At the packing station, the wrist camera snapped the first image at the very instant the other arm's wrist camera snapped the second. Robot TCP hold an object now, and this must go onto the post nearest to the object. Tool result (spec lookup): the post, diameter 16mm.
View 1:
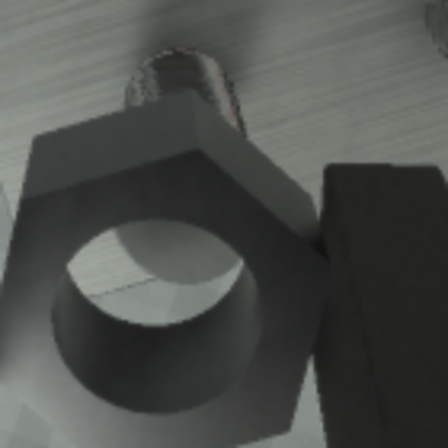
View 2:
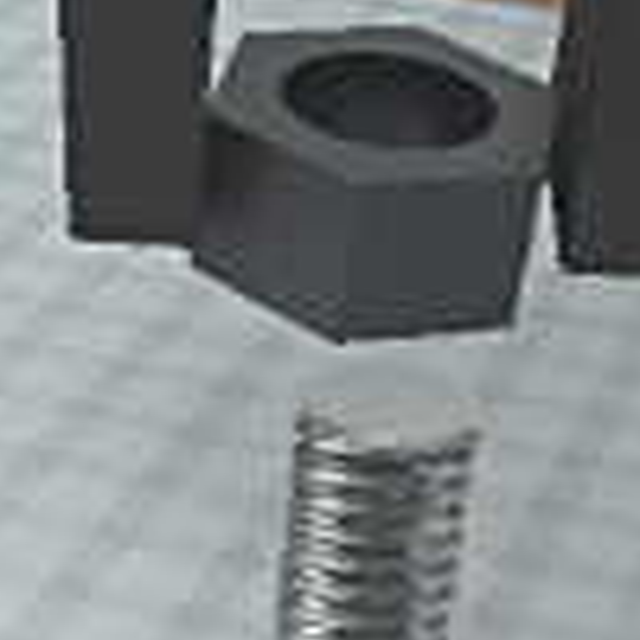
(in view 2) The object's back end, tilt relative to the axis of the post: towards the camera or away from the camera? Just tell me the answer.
Towards
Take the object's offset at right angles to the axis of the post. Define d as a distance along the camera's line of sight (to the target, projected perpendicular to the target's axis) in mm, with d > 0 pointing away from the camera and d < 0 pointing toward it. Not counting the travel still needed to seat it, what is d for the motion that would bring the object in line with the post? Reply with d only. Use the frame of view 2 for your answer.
-1
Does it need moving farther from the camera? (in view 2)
No.
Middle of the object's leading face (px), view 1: (154, 239)
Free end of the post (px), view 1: (186, 211)
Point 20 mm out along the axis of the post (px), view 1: (190, 286)
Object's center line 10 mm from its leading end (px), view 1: (156, 295)
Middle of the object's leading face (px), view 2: (364, 256)
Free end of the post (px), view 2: (389, 400)
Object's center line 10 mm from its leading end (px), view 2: (381, 142)
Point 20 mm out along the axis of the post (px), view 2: (416, 164)
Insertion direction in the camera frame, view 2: [-0.08, 0.87, 0.49]
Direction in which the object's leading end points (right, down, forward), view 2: [-0.10, 0.79, 0.60]
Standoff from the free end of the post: 12 mm
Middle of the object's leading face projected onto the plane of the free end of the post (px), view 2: (350, 392)
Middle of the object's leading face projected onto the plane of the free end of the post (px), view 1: (155, 199)
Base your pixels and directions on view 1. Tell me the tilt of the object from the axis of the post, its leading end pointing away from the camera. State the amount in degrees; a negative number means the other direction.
-8
